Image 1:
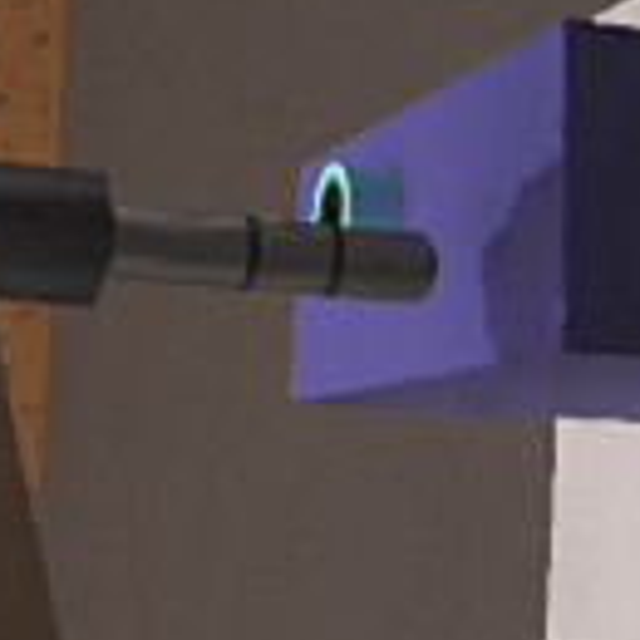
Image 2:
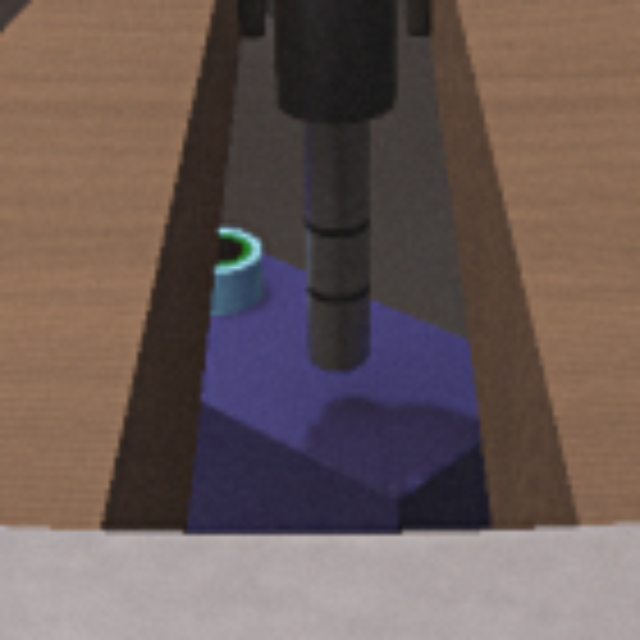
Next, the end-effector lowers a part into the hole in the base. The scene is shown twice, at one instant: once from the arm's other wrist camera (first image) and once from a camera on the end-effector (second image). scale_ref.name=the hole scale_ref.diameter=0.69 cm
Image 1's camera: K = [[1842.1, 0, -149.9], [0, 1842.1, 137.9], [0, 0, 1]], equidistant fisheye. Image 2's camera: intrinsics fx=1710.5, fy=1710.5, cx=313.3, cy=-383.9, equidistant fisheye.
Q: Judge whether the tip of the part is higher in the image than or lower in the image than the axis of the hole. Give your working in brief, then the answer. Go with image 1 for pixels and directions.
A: Tip at [427, 268], hole at [330, 215]
Gap along the axis ≈ 0.2 mm
Pushed straight in, it lands at [429, 268]
Its miss has a component of 44.3 px toward the bottom of the picture
Scale that way ≈ 10.61 px/mm
Offset = 44.3 / 10.61 = 4.2 mm
Final answer: lower
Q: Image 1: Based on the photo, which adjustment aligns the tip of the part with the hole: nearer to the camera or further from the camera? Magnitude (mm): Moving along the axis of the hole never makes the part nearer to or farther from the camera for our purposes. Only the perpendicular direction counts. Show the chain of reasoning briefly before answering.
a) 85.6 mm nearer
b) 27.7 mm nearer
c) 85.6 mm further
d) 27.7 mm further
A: Image 1: tip at [427, 268], hole at [330, 215]
Image 2: tip at [338, 362], hole at [215, 250]
Let g be the gap along the axis, d the offset away from image 1's camera, and s the offset downward in image 1
s ≈ 4.2 mm
In image 1 it looks -9.0 mm out along the axis: 0.94 g + 0.33 d = -9.0
In image 2 it looks 12.0 mm across the axis (right is positive): -0.56 d - 0.83 s = 12.0
Solving: g = 0.1 mm, d = -27.7 mm
Final answer: d
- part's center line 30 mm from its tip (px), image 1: [95, 239]
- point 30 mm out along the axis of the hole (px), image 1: [42, 188]
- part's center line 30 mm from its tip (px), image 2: [336, 99]
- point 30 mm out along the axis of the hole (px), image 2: [207, 10]
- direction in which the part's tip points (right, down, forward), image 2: [0.01, 0.99, 0.14]
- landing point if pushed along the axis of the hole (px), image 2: [338, 363]
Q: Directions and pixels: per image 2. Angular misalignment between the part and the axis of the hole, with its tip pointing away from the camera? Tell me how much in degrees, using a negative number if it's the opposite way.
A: 0
